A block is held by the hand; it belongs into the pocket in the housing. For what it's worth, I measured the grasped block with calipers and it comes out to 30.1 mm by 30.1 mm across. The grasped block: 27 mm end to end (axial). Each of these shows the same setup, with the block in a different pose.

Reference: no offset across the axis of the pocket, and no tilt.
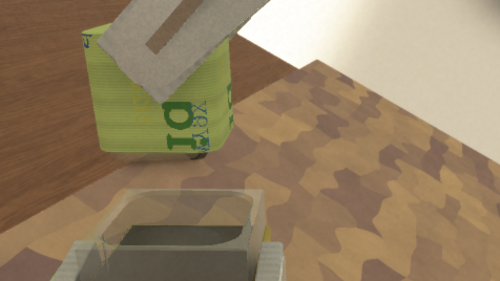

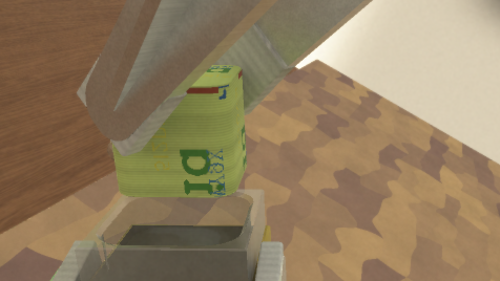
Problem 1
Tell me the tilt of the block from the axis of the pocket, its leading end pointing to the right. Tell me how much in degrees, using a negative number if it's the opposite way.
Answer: 0
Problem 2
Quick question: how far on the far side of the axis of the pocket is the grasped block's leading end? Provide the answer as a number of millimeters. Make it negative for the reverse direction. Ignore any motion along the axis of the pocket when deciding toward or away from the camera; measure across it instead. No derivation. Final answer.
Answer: -0.8
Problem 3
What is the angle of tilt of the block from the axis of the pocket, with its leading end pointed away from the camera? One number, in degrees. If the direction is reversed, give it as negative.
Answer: 0
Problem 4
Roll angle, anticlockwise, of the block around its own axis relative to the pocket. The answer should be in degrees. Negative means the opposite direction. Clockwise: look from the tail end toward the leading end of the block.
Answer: 0
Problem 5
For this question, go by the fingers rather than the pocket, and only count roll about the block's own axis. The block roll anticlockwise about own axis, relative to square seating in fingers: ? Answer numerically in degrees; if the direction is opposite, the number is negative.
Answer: +29
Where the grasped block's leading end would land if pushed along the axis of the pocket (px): (190, 215)

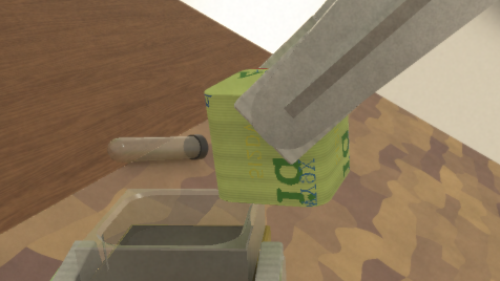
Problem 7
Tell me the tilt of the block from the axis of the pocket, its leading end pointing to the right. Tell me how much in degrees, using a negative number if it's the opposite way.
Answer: +3
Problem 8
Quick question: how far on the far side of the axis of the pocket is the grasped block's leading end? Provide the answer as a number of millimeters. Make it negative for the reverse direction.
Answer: -5.7
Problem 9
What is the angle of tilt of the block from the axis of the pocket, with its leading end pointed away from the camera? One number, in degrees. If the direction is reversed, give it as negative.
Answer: +1
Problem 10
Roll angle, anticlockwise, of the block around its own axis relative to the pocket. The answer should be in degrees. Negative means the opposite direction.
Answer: -15
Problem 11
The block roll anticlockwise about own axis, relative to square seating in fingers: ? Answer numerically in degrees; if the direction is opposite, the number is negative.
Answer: -16
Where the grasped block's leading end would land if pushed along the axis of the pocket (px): (287, 216)
